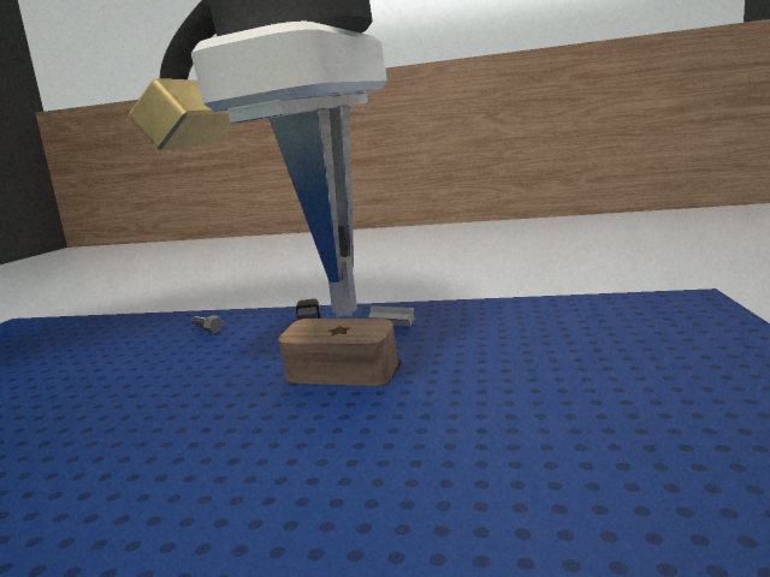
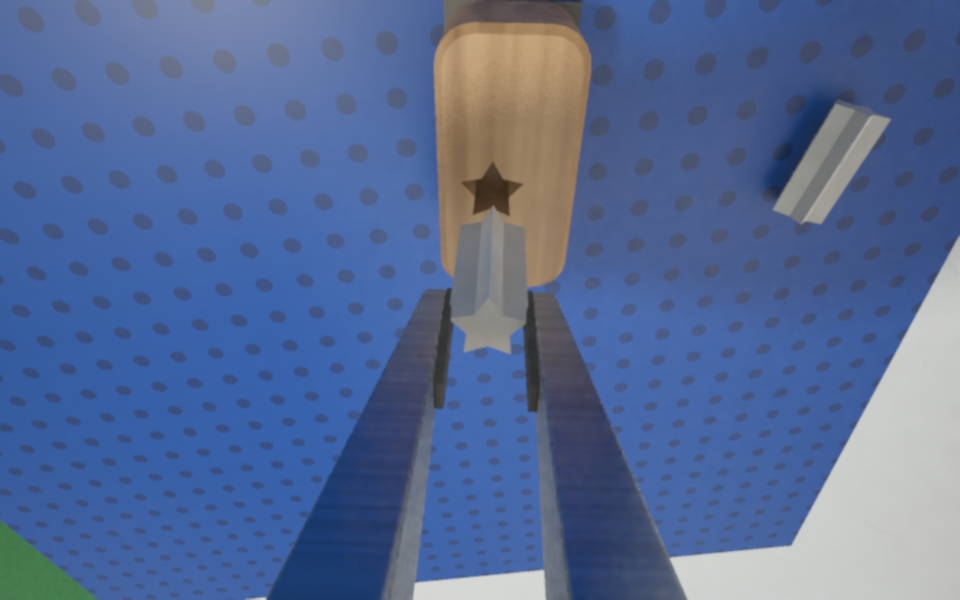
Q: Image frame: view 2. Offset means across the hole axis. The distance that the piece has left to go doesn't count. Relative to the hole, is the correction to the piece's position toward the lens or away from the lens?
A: Toward the lens
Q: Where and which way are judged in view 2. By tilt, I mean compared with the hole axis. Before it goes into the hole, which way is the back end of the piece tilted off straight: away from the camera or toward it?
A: The back end is tilted 1.9° away from the camera.
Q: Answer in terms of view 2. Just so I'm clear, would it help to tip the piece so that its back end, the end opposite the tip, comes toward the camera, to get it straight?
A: Yes
